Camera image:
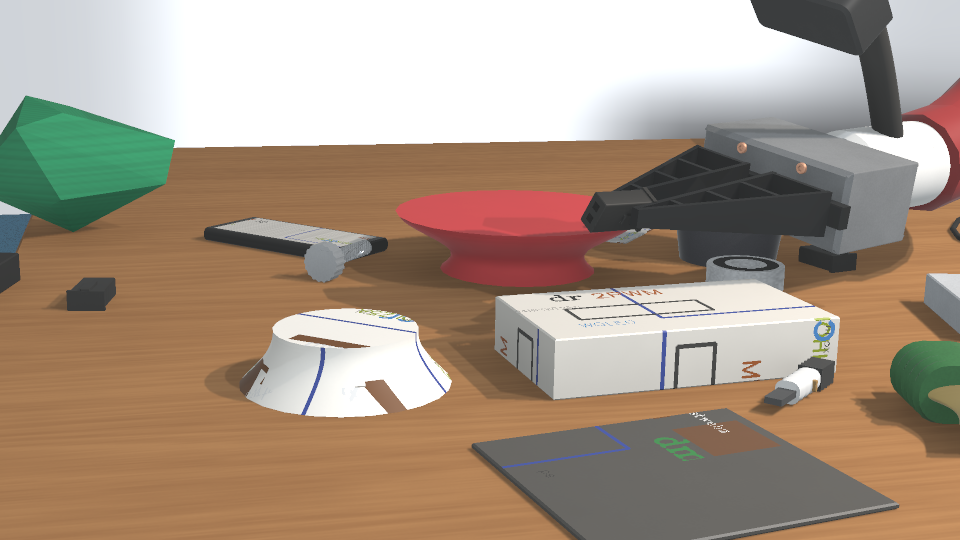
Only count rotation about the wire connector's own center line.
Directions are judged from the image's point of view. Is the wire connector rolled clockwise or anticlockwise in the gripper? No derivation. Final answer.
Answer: clockwise
